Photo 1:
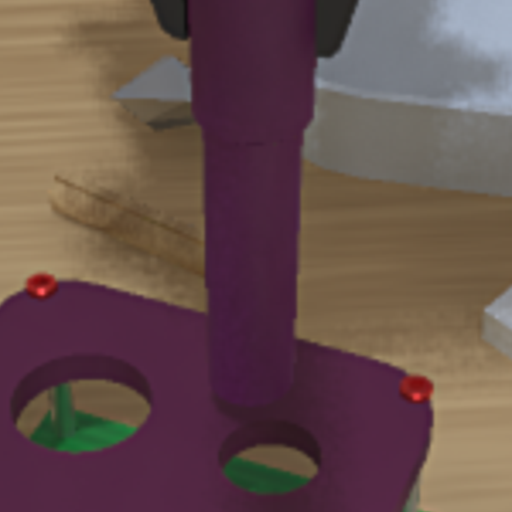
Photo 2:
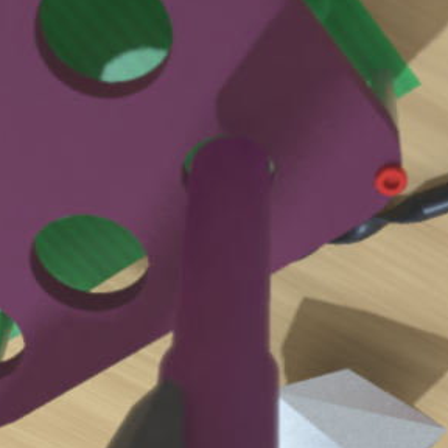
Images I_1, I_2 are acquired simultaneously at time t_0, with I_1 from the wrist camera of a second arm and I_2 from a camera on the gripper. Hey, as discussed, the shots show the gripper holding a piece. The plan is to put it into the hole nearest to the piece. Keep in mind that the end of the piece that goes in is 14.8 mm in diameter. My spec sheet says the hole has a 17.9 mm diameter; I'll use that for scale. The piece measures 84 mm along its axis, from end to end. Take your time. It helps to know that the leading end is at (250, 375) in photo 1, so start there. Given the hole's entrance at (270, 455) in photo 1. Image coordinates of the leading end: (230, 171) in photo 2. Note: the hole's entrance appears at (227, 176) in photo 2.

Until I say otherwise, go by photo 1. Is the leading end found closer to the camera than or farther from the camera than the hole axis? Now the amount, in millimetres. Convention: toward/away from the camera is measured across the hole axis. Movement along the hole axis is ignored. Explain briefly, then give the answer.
Photo 1: leading end at (250, 375), hole at (270, 455)
Photo 2: leading end at (230, 171), hole at (227, 176)
Let g be the gap along the axis, d the offset away from photo 1's camera, and s the offset to the right in photo 1
s ≈ -3.0 mm
In photo 1 it looks 13.9 mm out along the axis: 0.68 g + 0.73 d + 0.01 s = 13.9
In photo 2 it looks -0.9 mm out along the axis: 0.54 g - 0.77 d + 0.34 s = -0.9
Solving: g = 11.8 mm, d = 8.1 mm
Answer: 8.1 mm farther

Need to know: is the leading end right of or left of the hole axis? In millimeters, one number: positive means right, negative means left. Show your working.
Leading end at (250, 375), hole at (270, 455)
Gap along the axis ≈ 11.8 mm
Pushed straight in, it lands at (252, 423)
Its miss has a component of 17.3 px left
Scale that way ≈ 5.7 px/mm
Offset = 17.3 / 5.7 = 3.0 mm
Answer: -3.0
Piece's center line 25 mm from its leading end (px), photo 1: (251, 263)
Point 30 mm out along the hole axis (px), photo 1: (268, 327)
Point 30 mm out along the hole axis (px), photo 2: (217, 269)
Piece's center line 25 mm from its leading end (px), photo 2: (225, 255)
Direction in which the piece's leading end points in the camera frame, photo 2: [0.08, -0.67, 0.73]
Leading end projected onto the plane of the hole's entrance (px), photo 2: (234, 137)
